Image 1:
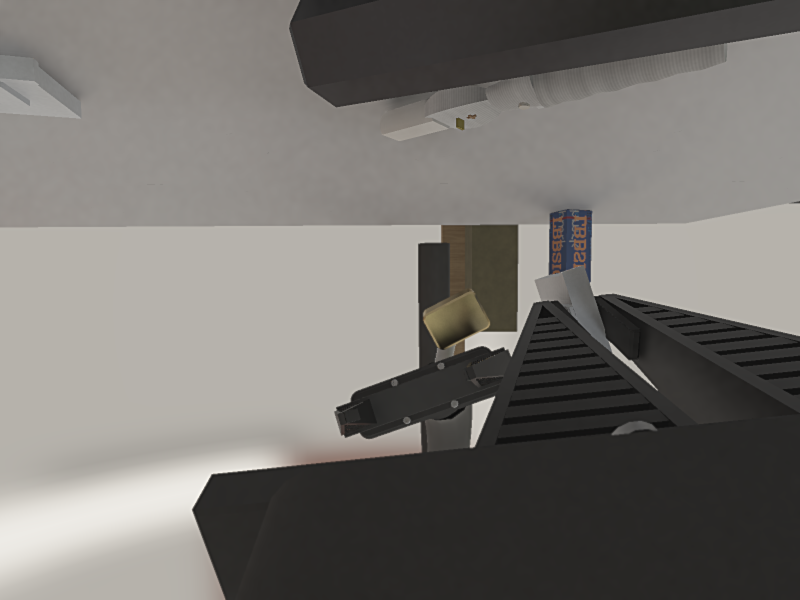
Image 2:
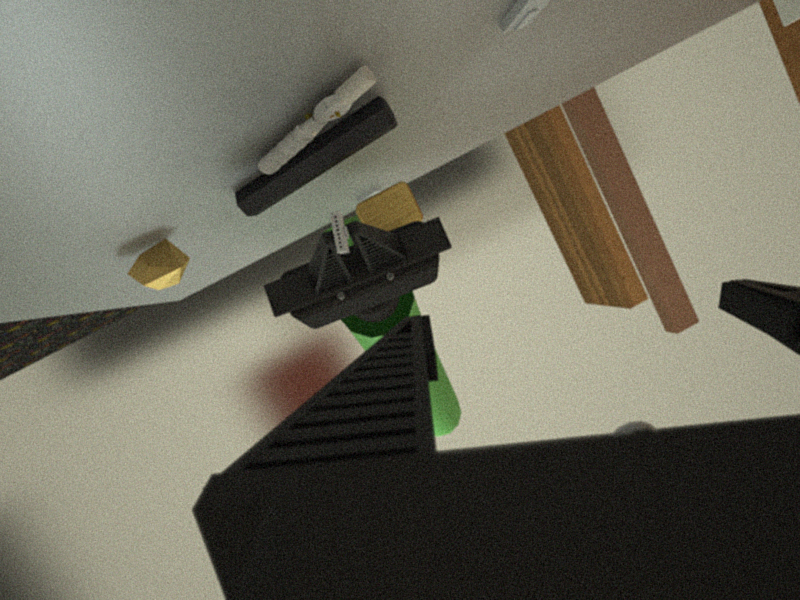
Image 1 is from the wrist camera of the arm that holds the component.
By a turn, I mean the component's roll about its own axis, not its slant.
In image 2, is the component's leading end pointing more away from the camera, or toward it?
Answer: Toward
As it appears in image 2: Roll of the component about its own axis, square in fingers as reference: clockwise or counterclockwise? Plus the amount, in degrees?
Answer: Clockwise, 12 degrees
